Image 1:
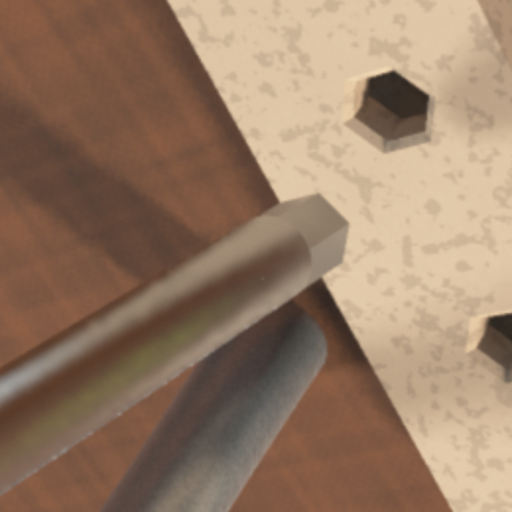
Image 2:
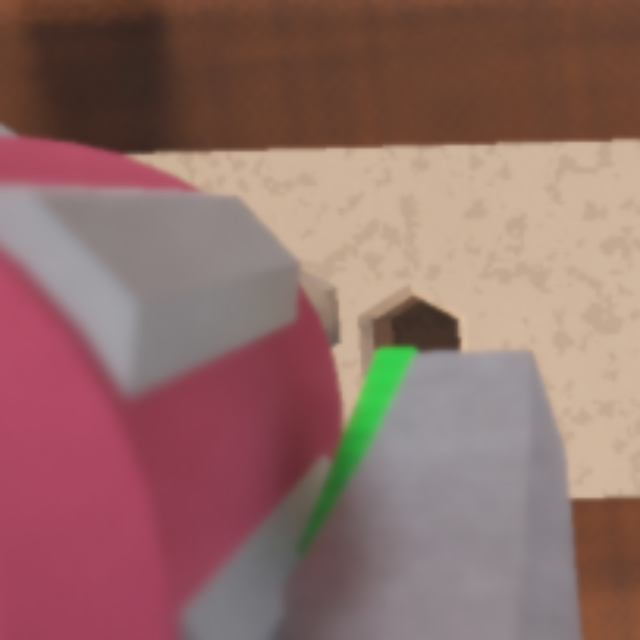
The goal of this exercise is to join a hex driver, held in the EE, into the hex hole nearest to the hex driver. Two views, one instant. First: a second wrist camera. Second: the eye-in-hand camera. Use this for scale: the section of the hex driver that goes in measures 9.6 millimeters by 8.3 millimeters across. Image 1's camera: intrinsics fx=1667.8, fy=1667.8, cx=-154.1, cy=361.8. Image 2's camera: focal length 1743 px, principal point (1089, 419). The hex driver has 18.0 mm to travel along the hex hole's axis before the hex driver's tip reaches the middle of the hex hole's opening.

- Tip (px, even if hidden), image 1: (314, 230)
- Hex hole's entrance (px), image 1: (387, 110)
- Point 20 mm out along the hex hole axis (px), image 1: (323, 206)
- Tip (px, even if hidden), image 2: (288, 315)
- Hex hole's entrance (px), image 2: (413, 345)
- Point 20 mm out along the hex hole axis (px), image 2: (324, 362)
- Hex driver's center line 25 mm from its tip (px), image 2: (239, 337)
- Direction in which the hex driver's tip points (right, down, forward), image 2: [-0.29, -0.12, 0.95]
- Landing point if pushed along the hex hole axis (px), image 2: (372, 306)
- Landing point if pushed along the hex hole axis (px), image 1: (371, 145)

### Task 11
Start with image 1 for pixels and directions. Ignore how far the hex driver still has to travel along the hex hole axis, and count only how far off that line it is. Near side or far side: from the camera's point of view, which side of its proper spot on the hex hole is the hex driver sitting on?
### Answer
Far side

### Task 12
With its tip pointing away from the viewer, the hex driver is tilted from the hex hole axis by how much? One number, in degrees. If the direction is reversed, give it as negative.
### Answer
11.1

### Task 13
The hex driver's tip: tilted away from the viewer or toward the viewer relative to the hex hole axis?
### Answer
Away

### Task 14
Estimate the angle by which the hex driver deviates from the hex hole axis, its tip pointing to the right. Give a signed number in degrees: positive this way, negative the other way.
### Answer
12.9

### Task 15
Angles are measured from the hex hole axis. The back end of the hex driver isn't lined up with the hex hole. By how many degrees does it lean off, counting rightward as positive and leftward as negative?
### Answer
-12.9°

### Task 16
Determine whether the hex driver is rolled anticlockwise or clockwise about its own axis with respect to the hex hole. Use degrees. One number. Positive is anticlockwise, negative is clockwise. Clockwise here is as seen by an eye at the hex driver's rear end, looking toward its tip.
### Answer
-0.1
